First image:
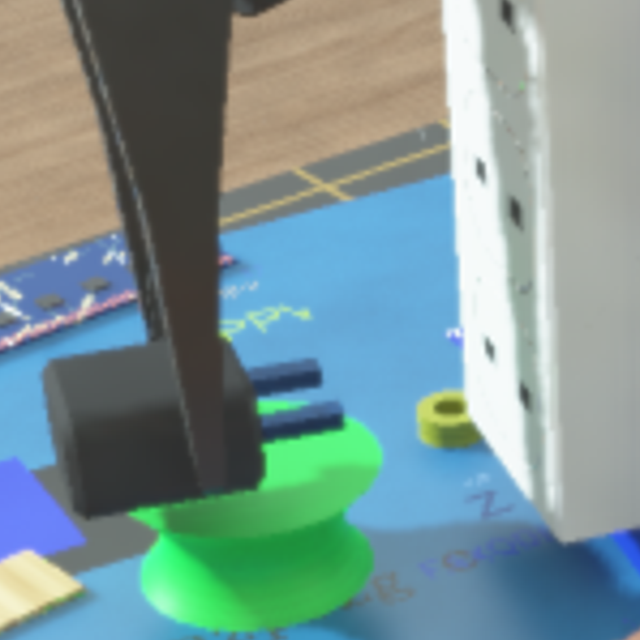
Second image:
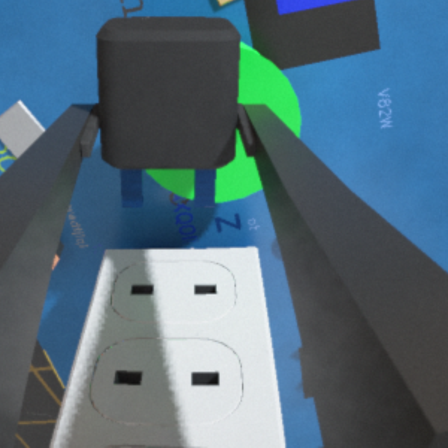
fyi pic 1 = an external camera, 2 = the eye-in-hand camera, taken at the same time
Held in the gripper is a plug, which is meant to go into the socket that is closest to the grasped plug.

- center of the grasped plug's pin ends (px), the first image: [331, 392]
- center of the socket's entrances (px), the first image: [506, 373]
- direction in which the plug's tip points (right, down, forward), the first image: [0.97, -0.19, 0.18]
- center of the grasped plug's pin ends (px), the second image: [168, 205]
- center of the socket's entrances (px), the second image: [173, 289]
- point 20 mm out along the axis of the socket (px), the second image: [170, 244]
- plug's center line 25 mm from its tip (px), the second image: [168, 131]
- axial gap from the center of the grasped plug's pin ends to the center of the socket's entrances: 37.7 mm
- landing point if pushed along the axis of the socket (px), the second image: [174, 296]
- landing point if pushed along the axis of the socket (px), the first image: [505, 357]
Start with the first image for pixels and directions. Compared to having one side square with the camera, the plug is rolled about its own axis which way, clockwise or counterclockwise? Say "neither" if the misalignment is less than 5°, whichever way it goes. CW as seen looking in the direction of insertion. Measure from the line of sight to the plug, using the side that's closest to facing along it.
clockwise
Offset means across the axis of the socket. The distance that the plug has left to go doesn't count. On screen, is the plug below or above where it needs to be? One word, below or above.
above
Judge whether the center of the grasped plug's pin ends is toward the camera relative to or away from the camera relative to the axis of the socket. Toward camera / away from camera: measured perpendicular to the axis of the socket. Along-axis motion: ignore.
toward
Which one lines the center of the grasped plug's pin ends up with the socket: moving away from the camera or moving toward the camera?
away
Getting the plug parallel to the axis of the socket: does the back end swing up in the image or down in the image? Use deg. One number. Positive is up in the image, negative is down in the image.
-2
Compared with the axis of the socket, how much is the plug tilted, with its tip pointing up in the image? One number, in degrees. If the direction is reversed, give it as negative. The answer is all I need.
-2
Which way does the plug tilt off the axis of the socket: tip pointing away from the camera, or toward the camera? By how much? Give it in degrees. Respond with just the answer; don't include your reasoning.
3° toward
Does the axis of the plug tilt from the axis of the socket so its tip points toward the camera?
yes
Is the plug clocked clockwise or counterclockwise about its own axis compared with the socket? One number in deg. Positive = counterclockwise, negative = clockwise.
3
